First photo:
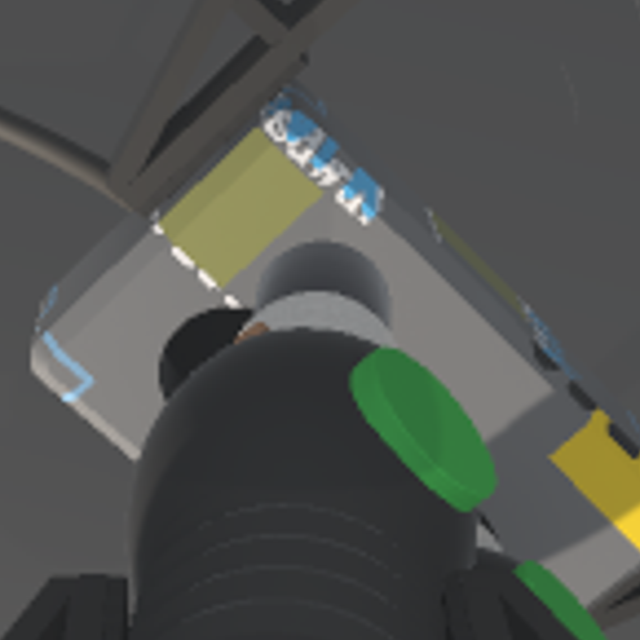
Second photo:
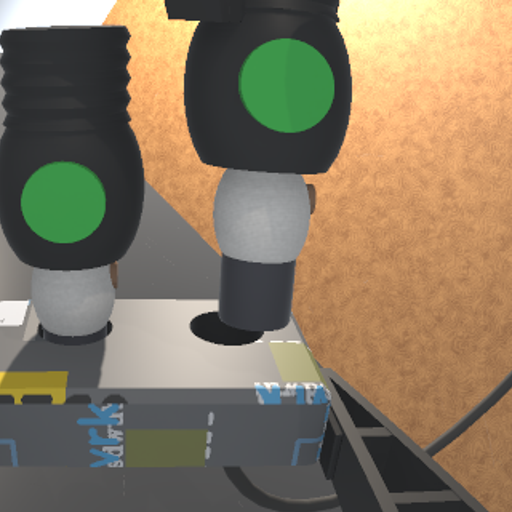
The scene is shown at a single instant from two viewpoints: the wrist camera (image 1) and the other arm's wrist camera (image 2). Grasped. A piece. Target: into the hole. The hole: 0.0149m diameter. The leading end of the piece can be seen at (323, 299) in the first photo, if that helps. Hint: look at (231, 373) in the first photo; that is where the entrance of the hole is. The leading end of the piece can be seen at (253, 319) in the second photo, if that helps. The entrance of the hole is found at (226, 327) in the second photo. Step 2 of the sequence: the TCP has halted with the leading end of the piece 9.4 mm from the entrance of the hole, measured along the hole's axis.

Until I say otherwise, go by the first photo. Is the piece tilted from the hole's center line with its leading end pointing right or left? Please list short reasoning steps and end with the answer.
Leading end at (323, 299)
50 mm back along its center line: (295, 589)
If it were straight, that would be at (361, 543)
The difference has a component of 68.8 px left
At about 13.42 px/mm, that's 68.8 / 13.42 = 5.1 mm
Its rear end leans asin(5.1 / 50) = 6° that way, so its leading end points right
Final answer: Right
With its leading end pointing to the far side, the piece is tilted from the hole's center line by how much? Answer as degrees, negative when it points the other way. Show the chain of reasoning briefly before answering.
Leading end at (323, 299)
50 mm back along its center line: (295, 589)
If it were straight, that would be at (361, 543)
The difference has a component of 42.6 px to the far side
At about 11.69 px/mm, that's 42.6 / 11.69 = 3.6 mm
Its rear end leans asin(3.6 / 50) = 4° that way, so its leading end points to the near side
Final answer: -4
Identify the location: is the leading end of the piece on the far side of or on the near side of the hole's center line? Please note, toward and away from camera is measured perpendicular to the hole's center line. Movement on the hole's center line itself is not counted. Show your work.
The first photo: leading end at (323, 299), hole at (231, 373)
The second photo: leading end at (253, 319), hole at (226, 327)
Let g be the gap along the axis, d the offset away from the first photo's camera, and s the offset to the right in the first photo
s ≈ 9.9 mm
In the first photo it looks -7.1 mm out along the axis: 0.4 g + 0.92 d - 0.06 s = -7.1
In the second photo it looks 1.9 mm out along the axis: 0.89 g + 0.23 d - 0.39 s = 1.9
Solving: g = 9.4 mm, d = -11.1 mm
Final answer: Near side
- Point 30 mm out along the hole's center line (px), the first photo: (235, 505)
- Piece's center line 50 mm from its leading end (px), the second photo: (269, 33)
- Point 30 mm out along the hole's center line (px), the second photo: (236, 185)
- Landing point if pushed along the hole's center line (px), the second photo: (249, 364)
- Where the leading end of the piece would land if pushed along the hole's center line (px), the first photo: (318, 266)
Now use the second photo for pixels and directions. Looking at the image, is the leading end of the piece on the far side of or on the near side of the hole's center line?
Near side
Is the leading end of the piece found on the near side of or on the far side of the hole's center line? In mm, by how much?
Near side, 14.1 mm
